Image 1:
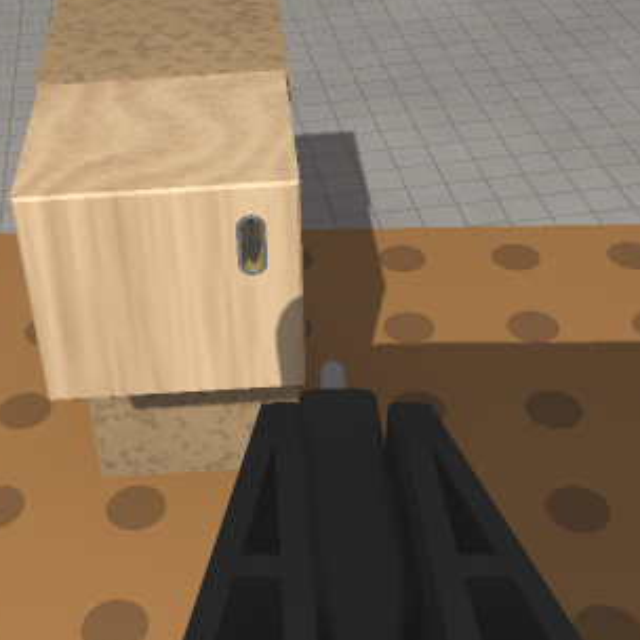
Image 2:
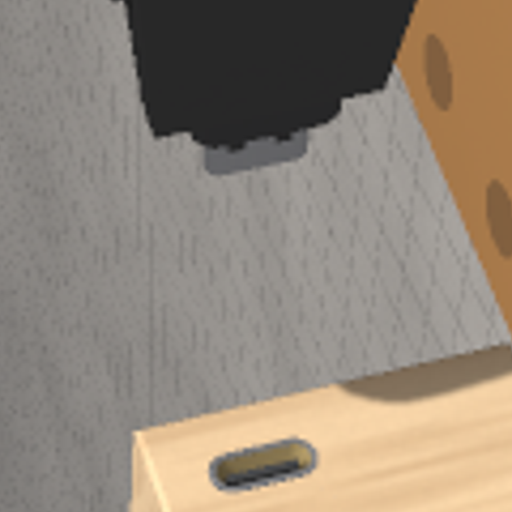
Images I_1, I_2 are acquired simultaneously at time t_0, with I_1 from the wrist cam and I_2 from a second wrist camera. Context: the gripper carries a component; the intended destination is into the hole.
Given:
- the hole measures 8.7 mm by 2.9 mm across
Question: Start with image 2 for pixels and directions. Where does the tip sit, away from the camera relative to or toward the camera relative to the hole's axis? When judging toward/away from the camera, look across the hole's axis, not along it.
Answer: Away

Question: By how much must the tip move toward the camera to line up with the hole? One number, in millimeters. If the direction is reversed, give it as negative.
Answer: 7.2

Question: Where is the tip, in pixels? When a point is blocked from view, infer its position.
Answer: (255, 157)

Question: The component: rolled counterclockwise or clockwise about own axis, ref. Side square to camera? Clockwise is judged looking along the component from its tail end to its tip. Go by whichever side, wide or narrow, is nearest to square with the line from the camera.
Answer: Counterclockwise

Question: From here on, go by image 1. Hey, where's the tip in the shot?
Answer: (330, 389)

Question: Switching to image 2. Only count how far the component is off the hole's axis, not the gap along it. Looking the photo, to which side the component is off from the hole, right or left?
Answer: Left

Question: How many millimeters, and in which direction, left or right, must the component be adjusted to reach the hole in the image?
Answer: 3.5 mm, right

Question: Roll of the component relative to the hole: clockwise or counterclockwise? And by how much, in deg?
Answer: Clockwise, 3.3°

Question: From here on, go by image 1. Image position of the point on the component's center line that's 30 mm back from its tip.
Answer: (354, 585)

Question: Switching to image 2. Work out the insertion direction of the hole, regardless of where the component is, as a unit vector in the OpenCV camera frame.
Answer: [-0.06, 0.48, 0.87]

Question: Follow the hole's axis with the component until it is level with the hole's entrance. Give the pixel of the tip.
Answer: (231, 393)

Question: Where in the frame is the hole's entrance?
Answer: (263, 465)

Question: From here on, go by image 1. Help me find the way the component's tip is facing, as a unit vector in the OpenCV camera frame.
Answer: [0.00, -0.51, 0.86]

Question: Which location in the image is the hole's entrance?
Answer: (251, 245)

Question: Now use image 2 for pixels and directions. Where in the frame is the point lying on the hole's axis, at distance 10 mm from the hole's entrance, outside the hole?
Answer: (271, 398)

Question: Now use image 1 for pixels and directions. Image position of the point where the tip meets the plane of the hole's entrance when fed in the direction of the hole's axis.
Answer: (310, 240)

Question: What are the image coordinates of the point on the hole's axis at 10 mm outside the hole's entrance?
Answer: (254, 288)

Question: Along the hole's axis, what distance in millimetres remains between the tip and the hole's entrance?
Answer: 31.1 mm

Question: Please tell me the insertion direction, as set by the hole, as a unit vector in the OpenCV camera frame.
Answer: [-0.02, -0.56, 0.83]
